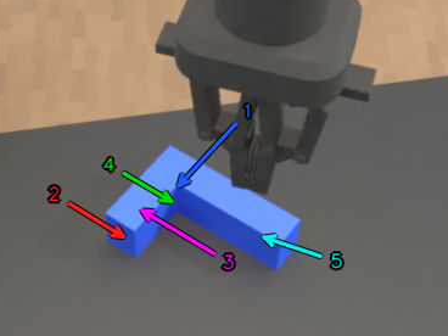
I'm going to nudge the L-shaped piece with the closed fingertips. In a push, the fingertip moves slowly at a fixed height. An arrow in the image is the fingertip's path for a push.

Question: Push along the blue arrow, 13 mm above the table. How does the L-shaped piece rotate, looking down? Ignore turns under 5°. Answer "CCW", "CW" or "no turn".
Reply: CCW
